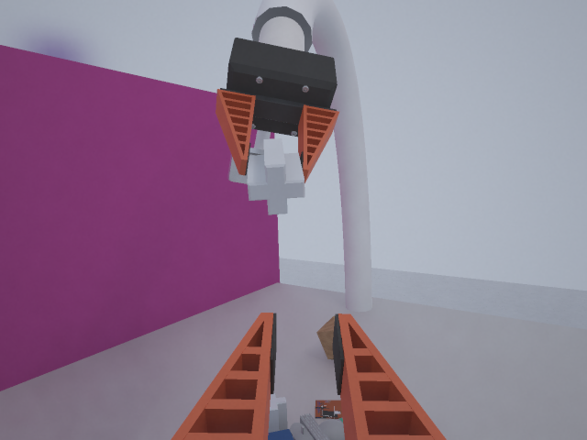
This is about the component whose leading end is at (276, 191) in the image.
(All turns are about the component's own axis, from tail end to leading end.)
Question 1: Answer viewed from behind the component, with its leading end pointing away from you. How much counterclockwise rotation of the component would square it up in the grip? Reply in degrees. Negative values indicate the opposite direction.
13
